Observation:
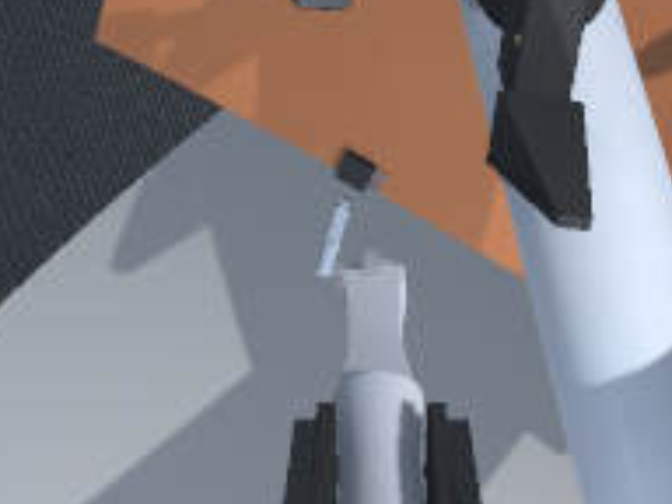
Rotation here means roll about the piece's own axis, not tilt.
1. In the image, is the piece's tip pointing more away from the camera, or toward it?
Away
